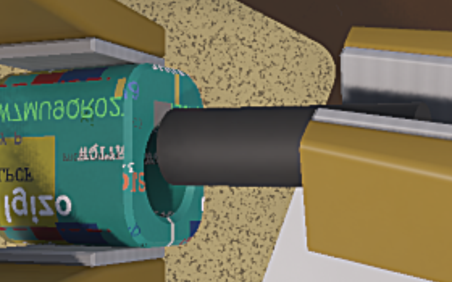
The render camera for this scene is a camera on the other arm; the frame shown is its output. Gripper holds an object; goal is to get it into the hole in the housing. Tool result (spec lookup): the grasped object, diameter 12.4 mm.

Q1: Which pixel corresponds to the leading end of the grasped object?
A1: [175, 146]
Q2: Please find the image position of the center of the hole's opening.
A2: [170, 171]
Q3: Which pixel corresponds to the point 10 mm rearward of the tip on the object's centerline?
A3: [231, 146]
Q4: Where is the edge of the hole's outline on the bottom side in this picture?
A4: [171, 217]
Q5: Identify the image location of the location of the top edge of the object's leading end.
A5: [175, 108]
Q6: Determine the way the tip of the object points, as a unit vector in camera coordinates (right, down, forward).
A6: [-0.88, -0.02, 0.48]
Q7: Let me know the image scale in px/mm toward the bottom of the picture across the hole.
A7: 6.1
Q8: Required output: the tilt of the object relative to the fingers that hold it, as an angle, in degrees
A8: 10.4°
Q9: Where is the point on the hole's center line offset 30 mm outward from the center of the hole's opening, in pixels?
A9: [345, 168]
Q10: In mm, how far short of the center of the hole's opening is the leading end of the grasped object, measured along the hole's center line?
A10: 2.7 mm
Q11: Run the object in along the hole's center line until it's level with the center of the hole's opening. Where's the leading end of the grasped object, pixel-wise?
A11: [160, 147]
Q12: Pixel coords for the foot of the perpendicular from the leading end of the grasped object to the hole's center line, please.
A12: [185, 170]
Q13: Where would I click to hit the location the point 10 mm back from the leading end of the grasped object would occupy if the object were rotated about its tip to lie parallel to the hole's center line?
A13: [231, 145]
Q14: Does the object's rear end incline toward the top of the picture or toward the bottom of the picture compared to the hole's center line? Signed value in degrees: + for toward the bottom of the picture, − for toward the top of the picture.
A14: 1.3
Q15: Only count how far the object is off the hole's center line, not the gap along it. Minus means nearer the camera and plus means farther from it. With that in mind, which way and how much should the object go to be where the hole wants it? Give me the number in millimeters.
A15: +3.1 mm
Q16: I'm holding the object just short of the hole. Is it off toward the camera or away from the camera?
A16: It's off toward the camera.
